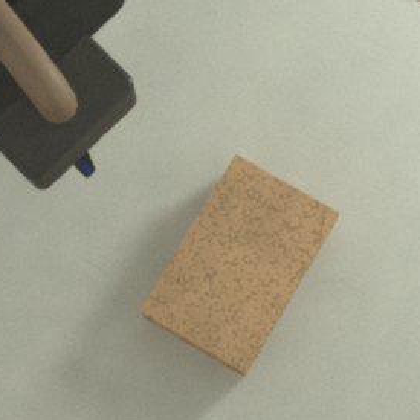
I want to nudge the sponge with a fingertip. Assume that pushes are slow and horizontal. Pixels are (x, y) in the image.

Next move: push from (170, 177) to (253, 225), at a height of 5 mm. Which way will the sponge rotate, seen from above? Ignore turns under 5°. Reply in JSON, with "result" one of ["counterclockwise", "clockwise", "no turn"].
{"result": "clockwise"}
